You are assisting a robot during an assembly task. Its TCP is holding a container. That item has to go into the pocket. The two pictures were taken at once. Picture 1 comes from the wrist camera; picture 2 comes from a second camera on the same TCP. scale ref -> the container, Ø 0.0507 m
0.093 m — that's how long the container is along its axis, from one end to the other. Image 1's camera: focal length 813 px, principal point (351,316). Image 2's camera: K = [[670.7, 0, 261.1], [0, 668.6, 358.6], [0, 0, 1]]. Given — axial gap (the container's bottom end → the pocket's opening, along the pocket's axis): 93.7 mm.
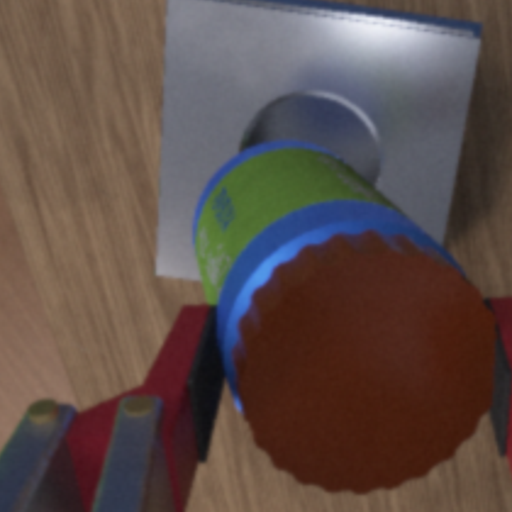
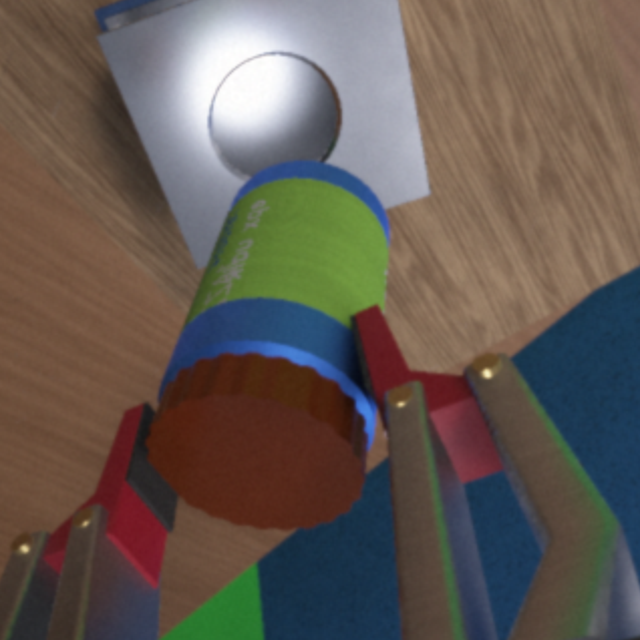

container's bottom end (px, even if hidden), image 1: (284,230)
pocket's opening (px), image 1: (311,166)
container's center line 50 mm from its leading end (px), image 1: (323,294)
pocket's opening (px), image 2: (275,123)
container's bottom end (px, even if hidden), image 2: (308,231)
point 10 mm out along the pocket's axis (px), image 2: (277,131)
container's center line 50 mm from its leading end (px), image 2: (283,338)
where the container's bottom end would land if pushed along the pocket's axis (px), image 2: (277,130)
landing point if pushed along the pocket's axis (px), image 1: (312,158)
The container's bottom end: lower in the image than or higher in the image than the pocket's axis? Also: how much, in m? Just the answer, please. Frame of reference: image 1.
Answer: higher, 0.0031 m
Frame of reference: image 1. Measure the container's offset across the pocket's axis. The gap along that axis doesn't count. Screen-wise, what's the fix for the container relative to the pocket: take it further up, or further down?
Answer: Take it further down on the screen.
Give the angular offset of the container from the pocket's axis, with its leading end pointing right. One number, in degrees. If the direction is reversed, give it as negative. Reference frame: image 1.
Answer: -17
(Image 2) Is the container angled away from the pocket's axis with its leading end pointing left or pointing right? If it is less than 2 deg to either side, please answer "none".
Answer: right
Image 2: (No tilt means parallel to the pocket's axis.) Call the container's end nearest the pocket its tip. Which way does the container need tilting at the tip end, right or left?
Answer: Left
